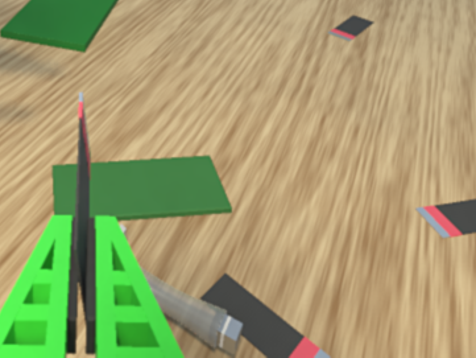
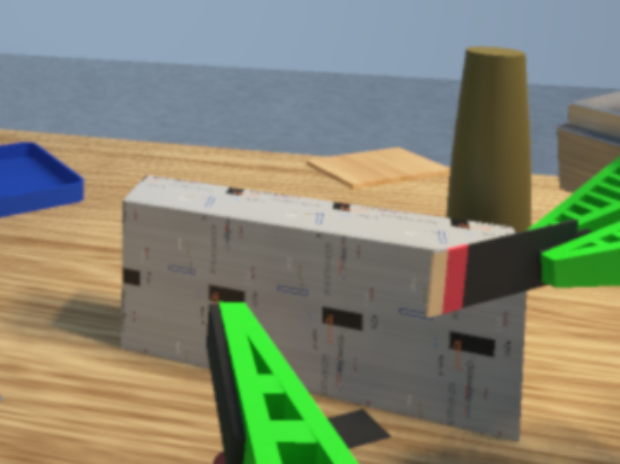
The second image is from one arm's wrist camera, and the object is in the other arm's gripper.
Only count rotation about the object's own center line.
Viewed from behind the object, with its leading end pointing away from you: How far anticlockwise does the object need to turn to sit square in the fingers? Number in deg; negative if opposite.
-7.7
